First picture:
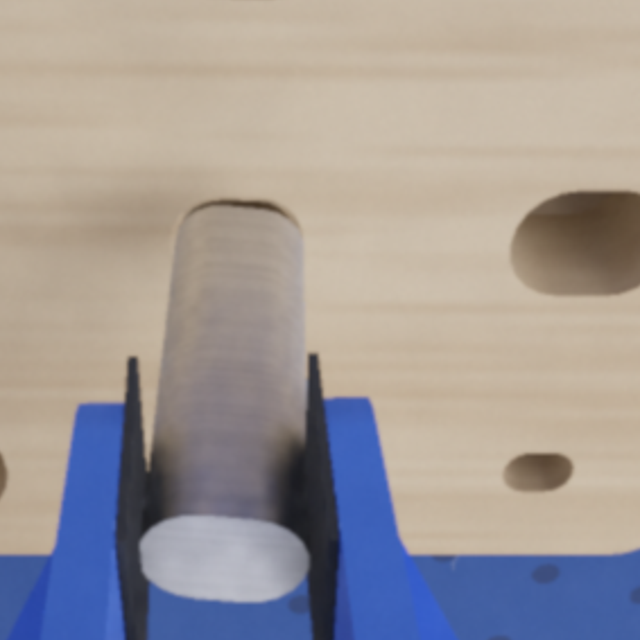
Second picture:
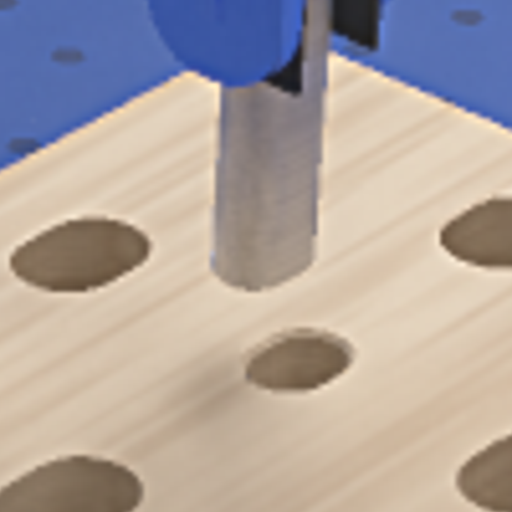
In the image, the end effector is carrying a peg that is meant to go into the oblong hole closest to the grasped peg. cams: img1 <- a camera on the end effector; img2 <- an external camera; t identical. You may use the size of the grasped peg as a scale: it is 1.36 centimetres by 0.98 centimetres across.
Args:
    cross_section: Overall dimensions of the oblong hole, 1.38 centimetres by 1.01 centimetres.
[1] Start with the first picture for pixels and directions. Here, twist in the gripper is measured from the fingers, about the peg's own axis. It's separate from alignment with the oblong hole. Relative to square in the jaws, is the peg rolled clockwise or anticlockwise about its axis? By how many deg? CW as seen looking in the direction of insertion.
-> 6.0° clockwise
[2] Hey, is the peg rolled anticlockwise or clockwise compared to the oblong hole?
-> clockwise
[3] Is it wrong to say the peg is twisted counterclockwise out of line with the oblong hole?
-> Yes
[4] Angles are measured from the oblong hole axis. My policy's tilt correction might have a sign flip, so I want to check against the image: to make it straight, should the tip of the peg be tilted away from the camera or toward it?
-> The tip should be tilted away from the camera.
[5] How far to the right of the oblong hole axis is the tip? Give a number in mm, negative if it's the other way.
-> 0
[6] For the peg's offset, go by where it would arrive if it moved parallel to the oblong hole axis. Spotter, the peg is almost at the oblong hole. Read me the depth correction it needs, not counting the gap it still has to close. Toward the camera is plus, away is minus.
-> -6 mm
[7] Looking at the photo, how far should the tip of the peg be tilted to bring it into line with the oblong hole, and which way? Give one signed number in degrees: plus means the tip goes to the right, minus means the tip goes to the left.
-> -3.2°
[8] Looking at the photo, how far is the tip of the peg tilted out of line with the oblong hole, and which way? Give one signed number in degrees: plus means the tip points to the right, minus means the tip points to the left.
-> 3.2°
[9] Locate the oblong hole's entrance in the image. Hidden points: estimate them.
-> [236, 242]
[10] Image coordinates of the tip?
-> [239, 248]
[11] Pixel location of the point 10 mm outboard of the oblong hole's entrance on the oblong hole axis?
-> [239, 289]
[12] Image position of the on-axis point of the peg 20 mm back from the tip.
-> [233, 369]
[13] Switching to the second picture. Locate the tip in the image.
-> [262, 260]
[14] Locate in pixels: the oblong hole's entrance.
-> [297, 360]
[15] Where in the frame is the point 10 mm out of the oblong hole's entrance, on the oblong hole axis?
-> [301, 289]
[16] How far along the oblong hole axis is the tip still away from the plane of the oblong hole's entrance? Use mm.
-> 12 mm
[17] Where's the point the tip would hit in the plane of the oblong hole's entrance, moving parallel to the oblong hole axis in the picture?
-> [258, 341]
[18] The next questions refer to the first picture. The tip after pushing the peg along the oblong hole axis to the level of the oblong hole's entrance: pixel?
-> [237, 195]
